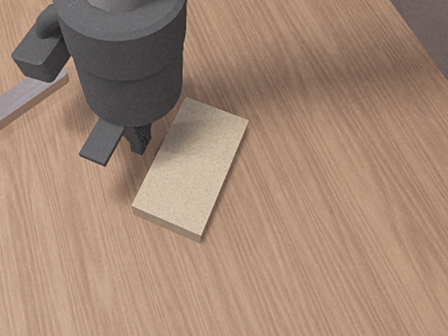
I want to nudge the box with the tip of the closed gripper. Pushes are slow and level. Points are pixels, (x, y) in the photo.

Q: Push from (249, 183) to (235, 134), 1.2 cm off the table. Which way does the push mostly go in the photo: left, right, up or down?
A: up

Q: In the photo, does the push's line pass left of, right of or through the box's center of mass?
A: Right of it

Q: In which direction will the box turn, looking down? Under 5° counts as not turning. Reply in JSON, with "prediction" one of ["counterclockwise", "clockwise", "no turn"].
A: {"prediction": "counterclockwise"}
